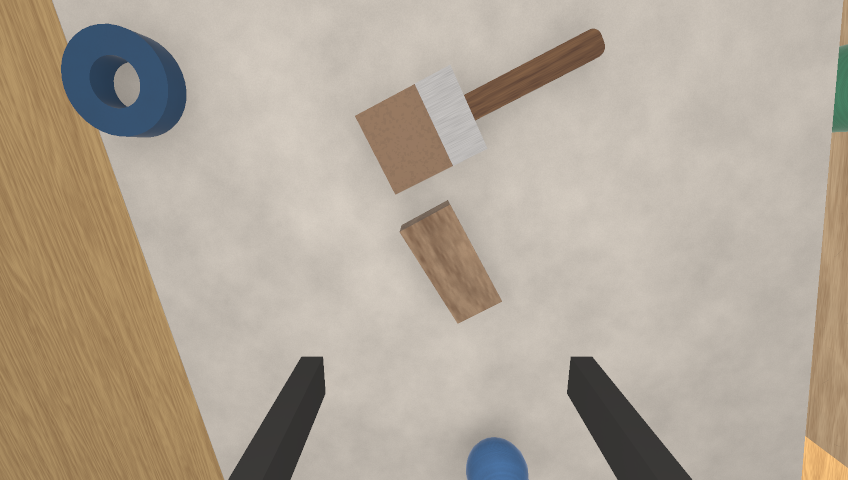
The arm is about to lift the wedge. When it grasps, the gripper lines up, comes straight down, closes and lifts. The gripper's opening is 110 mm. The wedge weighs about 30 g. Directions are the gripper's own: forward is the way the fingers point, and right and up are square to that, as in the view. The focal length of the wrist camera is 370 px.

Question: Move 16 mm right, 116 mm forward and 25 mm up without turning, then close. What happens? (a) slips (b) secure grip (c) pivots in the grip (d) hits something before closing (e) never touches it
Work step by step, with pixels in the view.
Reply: Open fingertips: (385, 251) and (533, 251)
Their height above the table: 8 mm
Way in: clear.
The fingers overlap it by 14 mm from their tips.
Width at the pads: 50 mm
Once gripped, the pads press on it about 10° from head-on.
Weight: about 30 g
Center of mass: (446, 253), 3 mm horizontally from the middle of where it's gripped
The pads can hold that.
Answer: b
